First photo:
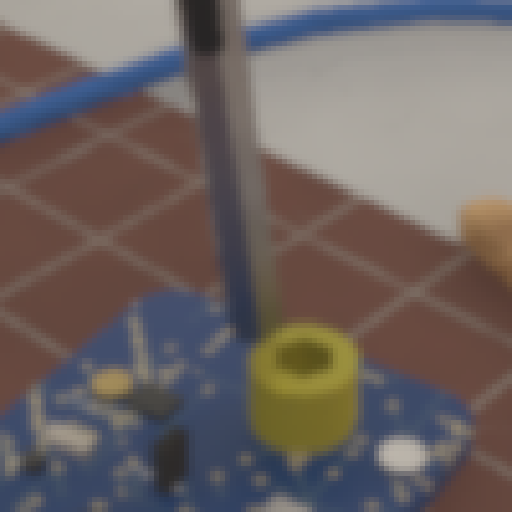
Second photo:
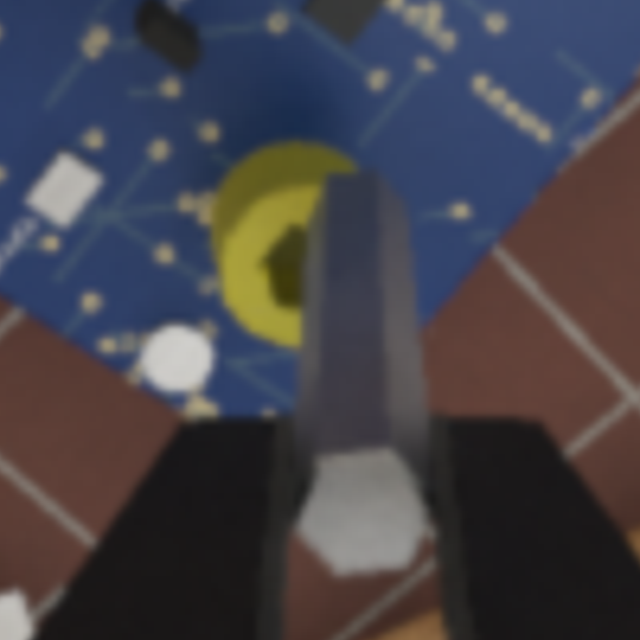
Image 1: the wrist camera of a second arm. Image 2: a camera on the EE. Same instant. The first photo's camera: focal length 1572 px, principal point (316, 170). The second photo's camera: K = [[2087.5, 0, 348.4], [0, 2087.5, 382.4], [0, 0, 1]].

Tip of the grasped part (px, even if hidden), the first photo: (255, 326)
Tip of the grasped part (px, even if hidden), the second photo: (357, 211)

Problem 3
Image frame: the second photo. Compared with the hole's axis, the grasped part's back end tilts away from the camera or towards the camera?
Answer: Towards

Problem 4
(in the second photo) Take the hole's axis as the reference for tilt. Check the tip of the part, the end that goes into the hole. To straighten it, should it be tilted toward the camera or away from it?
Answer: Toward the camera
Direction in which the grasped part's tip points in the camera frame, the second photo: [0.00, -0.34, 0.94]
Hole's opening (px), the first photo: (304, 357)

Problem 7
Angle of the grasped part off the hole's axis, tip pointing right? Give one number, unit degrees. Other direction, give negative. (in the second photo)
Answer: 5

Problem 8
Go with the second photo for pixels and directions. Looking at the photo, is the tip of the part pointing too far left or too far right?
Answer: It's pointing too far right.
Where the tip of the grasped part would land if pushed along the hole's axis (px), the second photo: (352, 198)

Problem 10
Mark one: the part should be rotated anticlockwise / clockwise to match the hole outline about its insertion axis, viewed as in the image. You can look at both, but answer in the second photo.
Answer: clockwise

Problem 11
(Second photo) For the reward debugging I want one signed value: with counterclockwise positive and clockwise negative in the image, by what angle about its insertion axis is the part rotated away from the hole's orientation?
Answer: 17°
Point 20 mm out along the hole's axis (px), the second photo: (335, 359)
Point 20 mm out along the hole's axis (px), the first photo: (305, 249)
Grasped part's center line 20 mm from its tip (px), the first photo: (241, 230)
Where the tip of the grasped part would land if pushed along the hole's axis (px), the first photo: (255, 343)
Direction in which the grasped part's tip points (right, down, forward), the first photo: [0.08, 0.76, 0.65]
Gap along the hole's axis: 3.3 mm

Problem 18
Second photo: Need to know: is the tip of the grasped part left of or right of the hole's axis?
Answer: Right

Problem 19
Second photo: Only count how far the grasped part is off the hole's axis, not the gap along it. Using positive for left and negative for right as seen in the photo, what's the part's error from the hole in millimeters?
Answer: -6.0 mm

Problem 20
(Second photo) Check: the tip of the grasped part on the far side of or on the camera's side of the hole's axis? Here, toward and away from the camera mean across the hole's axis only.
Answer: Camera's side

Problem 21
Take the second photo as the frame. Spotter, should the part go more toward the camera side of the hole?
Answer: No
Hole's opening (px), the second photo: (308, 269)
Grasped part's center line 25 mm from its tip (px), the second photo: (358, 292)
